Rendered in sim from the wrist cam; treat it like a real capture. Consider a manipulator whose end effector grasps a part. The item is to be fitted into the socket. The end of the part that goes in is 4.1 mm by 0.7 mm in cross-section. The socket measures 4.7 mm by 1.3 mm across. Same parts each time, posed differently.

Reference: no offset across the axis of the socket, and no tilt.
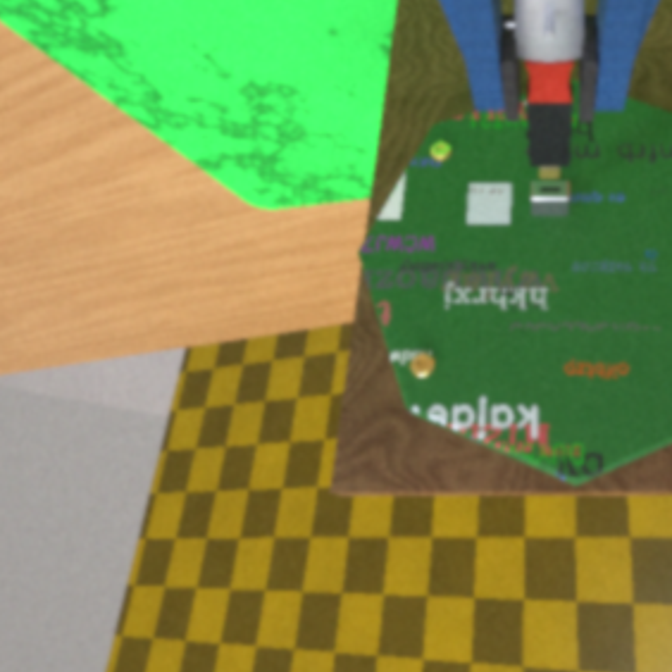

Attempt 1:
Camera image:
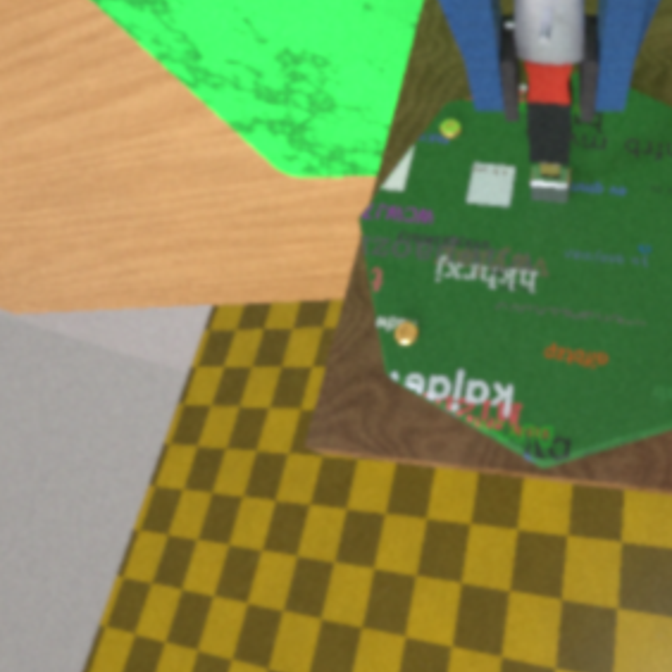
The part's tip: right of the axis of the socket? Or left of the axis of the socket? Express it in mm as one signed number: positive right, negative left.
0
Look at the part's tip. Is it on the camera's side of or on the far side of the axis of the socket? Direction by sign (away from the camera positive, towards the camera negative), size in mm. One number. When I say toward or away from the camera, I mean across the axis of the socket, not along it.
-3
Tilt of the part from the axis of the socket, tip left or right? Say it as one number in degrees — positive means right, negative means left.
0
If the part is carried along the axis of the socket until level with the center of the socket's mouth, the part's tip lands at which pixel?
(550, 185)
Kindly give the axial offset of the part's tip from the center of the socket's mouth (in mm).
5 mm

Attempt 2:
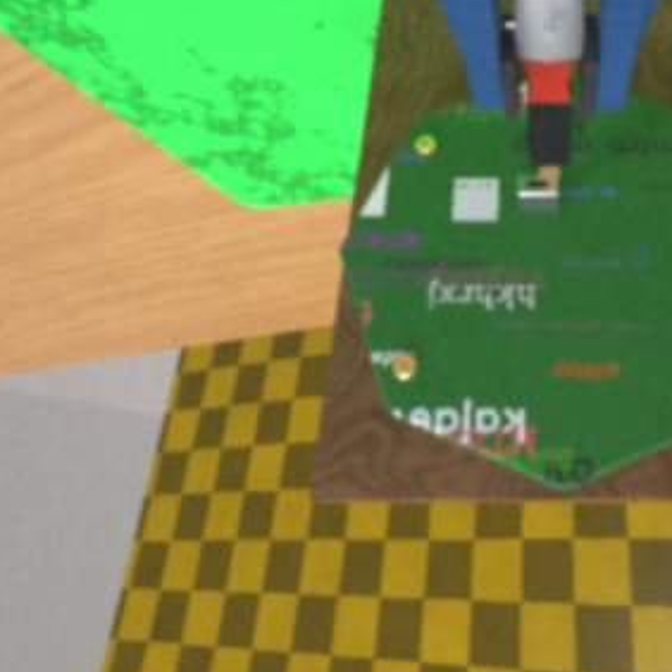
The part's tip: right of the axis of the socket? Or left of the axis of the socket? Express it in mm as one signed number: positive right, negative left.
3
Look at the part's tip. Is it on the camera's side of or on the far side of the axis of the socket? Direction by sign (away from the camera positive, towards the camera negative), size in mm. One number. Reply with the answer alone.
1
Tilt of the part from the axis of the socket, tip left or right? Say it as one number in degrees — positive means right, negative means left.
0
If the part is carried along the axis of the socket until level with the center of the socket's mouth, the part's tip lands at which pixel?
(549, 177)
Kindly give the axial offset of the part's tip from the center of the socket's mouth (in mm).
0 mm

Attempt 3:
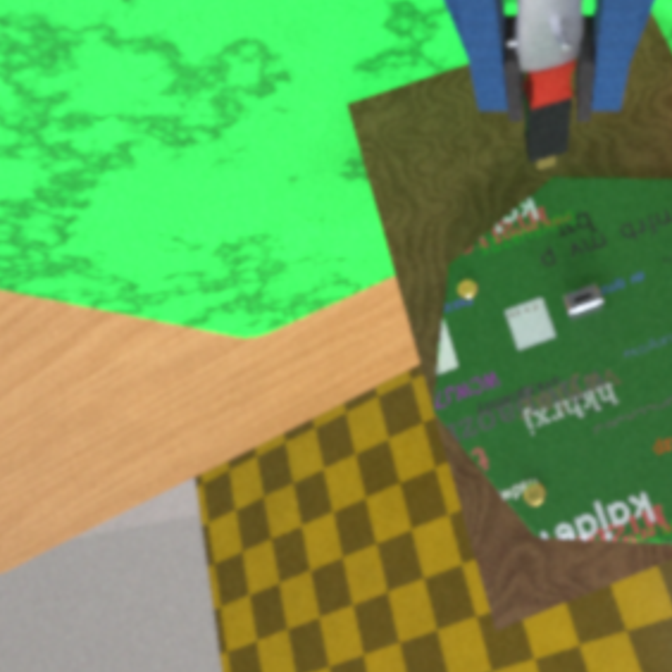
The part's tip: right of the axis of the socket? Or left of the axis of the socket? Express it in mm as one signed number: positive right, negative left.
-6
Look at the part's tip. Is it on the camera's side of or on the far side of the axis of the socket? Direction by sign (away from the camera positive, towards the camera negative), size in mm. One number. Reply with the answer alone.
22
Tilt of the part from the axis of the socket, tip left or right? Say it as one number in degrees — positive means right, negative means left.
-4
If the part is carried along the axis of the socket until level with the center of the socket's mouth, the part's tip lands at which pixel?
(552, 215)
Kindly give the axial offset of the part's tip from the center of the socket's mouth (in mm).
27 mm

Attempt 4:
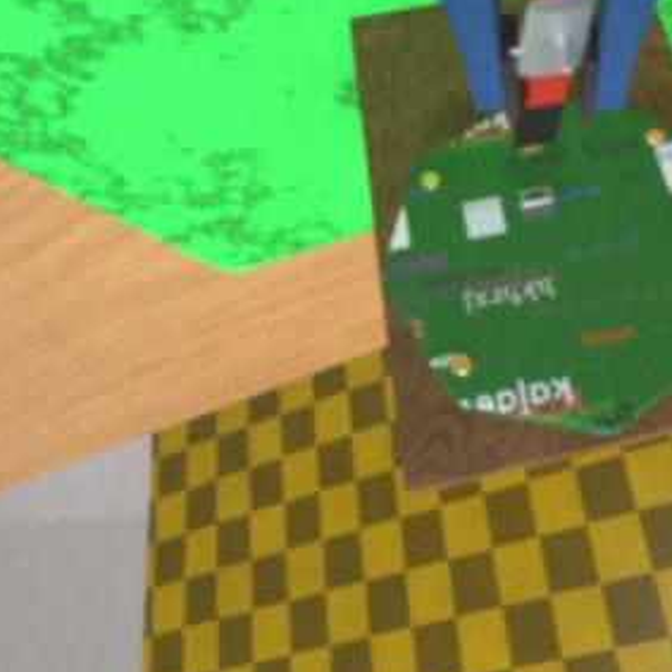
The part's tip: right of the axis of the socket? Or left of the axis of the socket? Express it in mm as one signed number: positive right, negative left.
-1
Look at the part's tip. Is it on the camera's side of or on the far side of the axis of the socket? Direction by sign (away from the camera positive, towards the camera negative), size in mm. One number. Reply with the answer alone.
-4
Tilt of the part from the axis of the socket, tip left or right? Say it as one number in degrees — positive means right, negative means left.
-5
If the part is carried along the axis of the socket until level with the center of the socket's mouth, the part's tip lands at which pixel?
(534, 208)
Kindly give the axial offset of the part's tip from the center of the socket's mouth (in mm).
26 mm

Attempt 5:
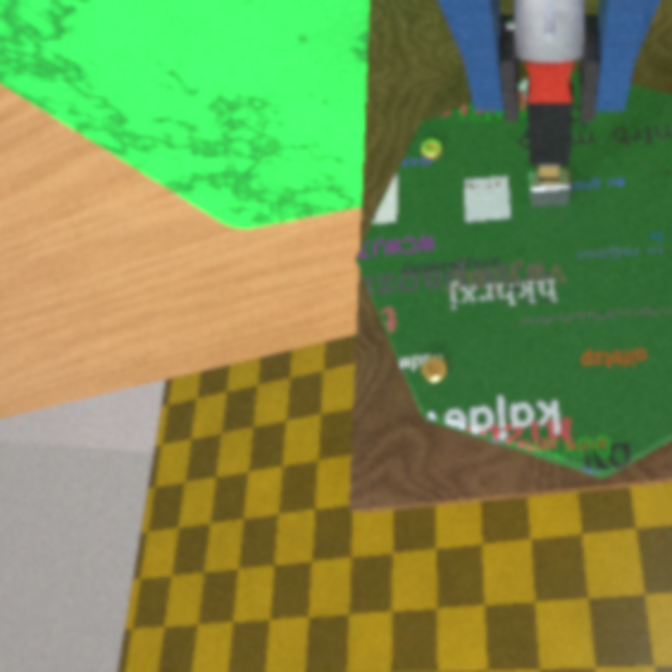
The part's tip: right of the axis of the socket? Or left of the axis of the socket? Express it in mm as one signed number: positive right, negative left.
0
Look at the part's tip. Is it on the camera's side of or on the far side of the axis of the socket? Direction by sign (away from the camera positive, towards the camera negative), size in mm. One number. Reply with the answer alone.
0
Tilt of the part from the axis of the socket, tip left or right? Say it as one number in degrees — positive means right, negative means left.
0
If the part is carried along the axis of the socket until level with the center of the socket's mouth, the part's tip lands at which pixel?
(549, 178)
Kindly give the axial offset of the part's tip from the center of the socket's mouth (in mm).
1 mm

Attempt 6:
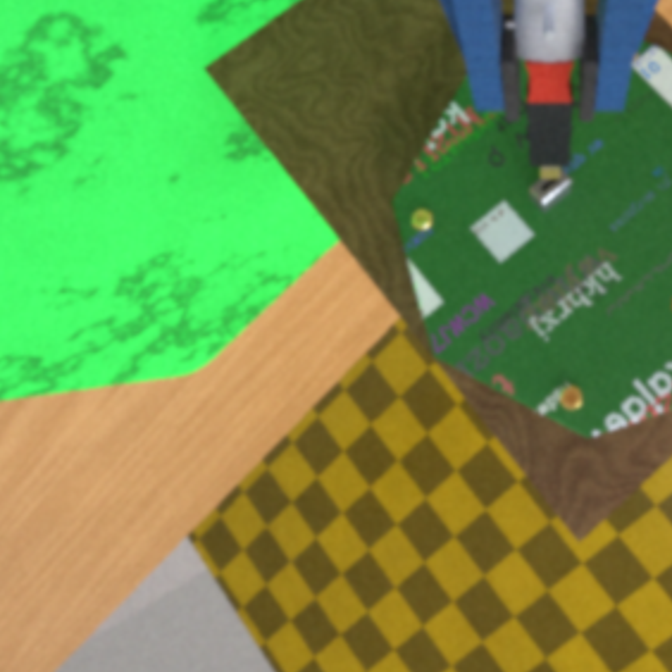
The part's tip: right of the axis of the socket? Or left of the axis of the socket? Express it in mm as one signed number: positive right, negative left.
0
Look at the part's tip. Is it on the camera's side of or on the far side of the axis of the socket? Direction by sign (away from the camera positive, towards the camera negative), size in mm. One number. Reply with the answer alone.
0
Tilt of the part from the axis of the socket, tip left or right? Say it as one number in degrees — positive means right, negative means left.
-2
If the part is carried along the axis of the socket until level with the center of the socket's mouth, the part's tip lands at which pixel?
(550, 183)
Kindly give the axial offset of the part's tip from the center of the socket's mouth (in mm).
4 mm

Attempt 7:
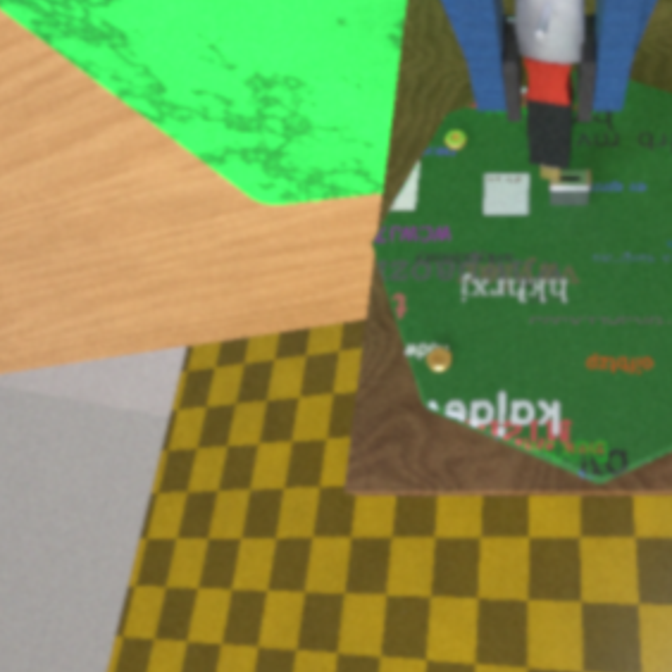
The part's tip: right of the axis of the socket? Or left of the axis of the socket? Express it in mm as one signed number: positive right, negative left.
-4
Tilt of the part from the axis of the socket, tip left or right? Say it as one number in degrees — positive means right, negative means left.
0
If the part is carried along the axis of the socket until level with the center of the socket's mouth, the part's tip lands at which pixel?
(550, 178)
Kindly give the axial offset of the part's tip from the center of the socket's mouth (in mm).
0 mm
